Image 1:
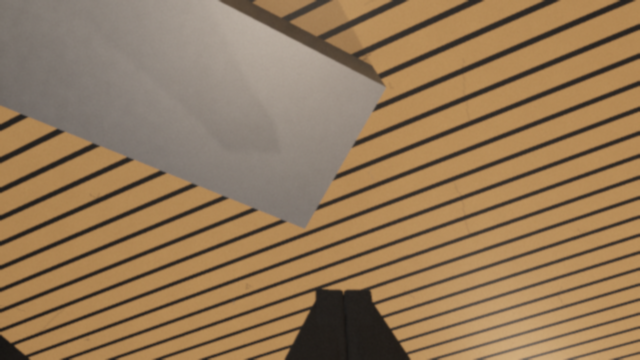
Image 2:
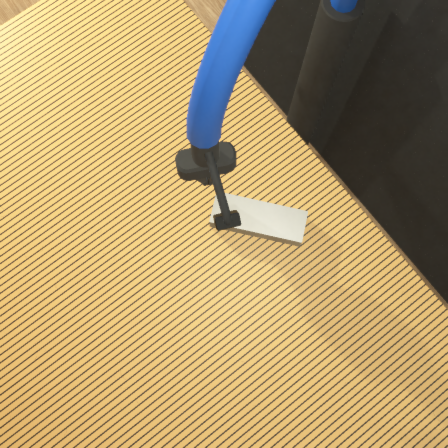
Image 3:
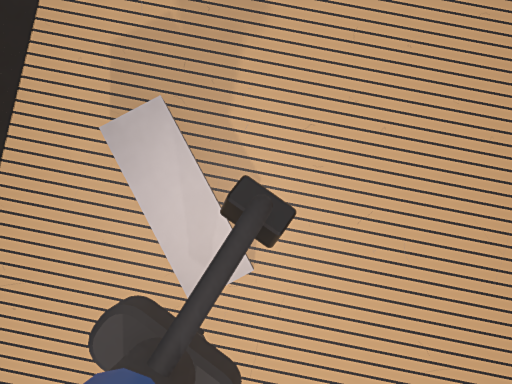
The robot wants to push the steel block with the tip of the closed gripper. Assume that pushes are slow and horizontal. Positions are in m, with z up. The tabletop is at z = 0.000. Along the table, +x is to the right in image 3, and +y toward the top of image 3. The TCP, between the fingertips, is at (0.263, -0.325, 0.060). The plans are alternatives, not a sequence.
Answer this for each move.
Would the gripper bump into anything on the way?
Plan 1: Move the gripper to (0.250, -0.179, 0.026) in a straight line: Yes
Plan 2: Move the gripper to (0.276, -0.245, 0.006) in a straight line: Yes
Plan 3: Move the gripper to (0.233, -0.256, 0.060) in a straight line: No
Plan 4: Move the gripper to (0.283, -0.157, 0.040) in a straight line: No
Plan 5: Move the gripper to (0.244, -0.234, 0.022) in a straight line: Yes
